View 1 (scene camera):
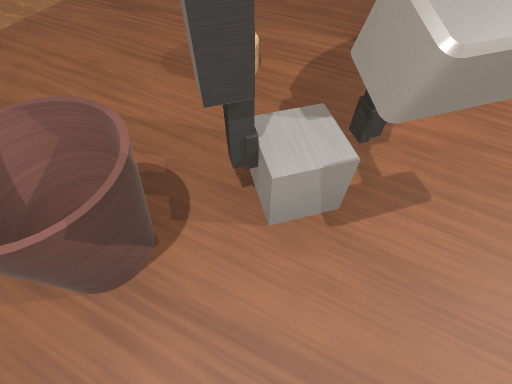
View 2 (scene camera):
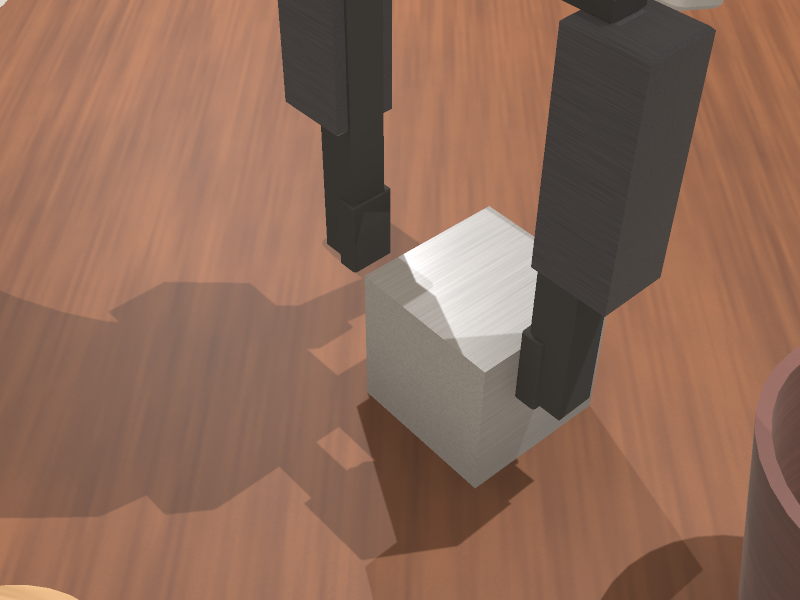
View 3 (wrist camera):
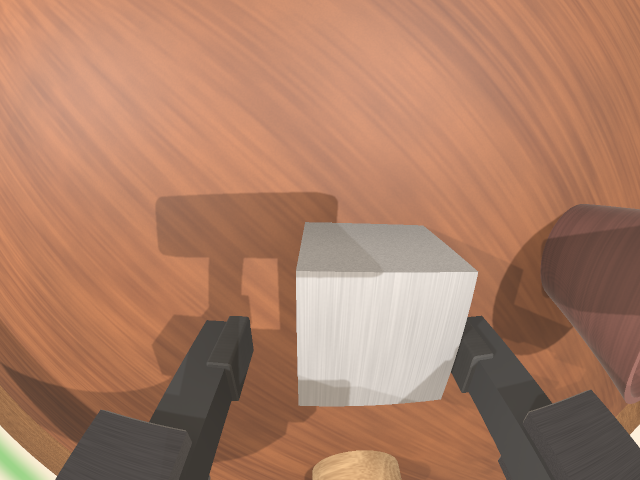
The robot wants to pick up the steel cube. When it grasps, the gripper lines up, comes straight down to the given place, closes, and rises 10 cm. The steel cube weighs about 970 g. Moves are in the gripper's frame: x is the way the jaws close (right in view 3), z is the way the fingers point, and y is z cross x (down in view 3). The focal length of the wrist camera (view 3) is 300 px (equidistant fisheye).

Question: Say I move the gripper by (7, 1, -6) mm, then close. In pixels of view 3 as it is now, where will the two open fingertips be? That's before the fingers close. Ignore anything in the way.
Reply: (270, 347) and (463, 340)

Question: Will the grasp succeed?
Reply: Yes.

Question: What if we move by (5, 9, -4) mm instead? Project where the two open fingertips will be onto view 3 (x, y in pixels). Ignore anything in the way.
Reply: (266, 360) and (451, 353)

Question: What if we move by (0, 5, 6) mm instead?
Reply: (256, 337) and (433, 333)
